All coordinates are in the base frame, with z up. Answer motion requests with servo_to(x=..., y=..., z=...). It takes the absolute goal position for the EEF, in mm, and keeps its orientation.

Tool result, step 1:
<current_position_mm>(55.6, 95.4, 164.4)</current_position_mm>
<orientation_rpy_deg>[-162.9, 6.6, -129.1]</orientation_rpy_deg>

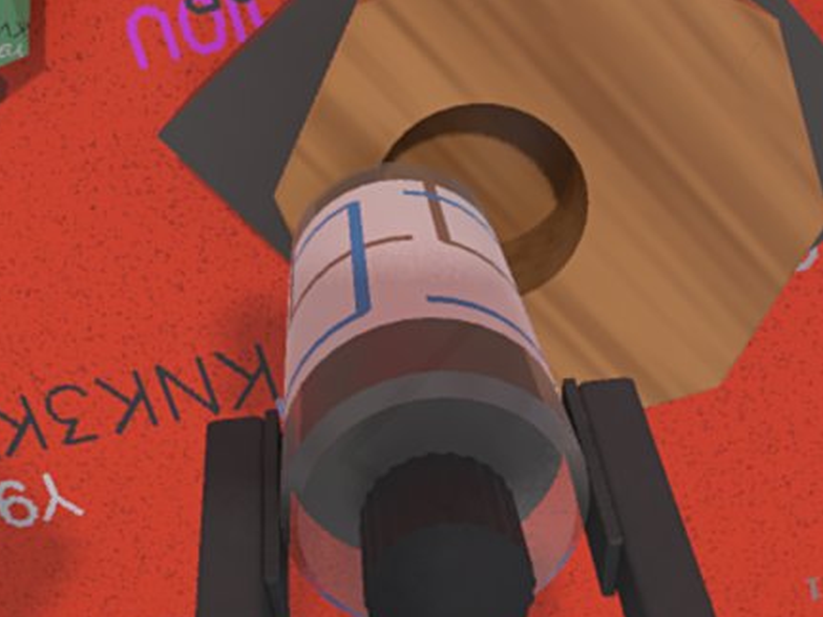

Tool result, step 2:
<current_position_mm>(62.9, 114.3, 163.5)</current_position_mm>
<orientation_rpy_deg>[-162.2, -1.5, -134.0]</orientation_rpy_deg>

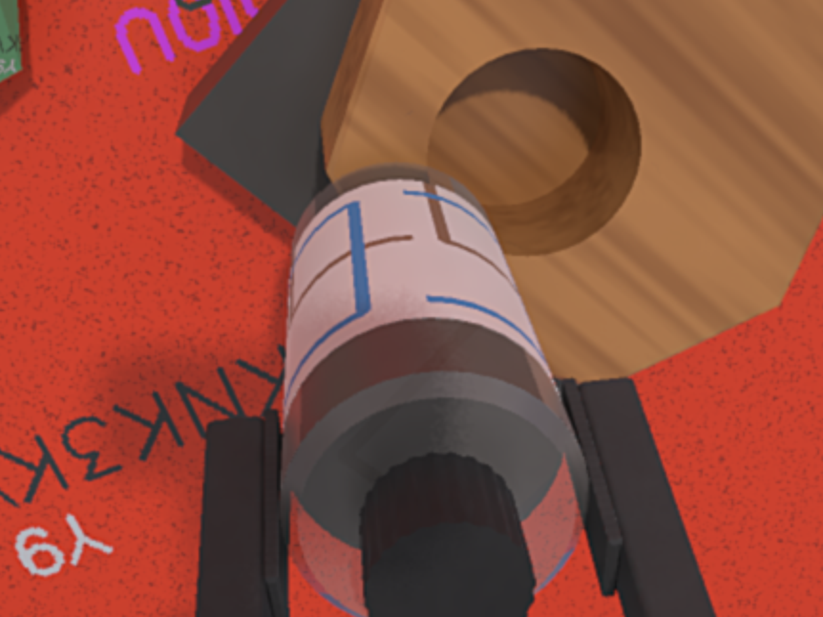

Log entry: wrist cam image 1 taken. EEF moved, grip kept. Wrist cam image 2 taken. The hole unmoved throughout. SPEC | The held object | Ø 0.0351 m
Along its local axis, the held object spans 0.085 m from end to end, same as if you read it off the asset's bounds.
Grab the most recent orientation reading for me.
[-162.2, -1.5, -134.0]
